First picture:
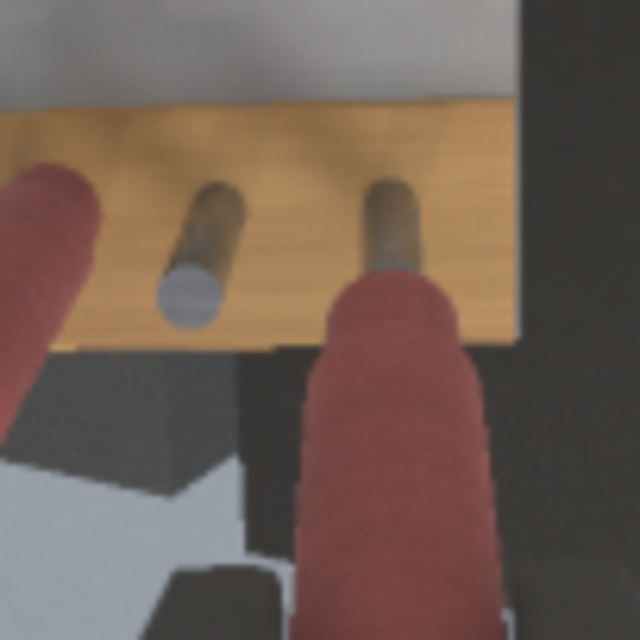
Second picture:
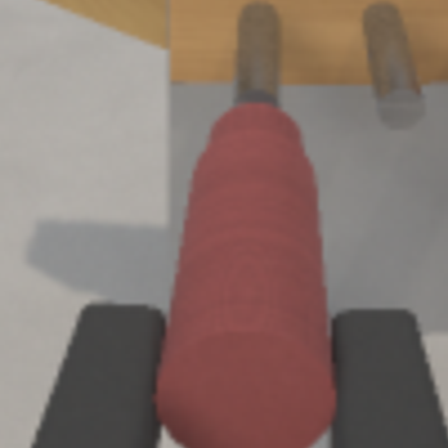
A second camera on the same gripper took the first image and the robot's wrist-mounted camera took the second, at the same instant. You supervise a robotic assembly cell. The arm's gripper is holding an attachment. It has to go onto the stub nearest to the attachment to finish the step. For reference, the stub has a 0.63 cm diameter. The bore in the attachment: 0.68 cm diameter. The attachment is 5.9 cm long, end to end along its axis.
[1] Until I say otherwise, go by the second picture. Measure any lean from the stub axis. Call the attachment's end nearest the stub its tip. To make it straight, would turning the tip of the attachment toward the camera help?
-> Yes
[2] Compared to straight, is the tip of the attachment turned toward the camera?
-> No
